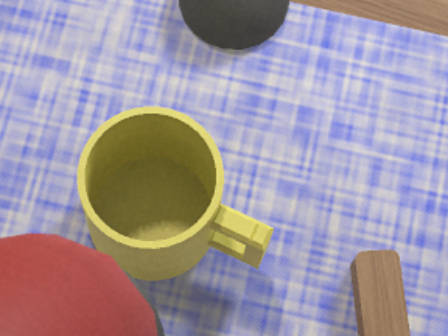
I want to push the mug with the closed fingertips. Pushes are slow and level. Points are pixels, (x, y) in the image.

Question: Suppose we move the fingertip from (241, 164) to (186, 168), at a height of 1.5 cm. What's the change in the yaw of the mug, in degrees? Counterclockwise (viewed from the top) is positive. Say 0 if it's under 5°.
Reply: 31
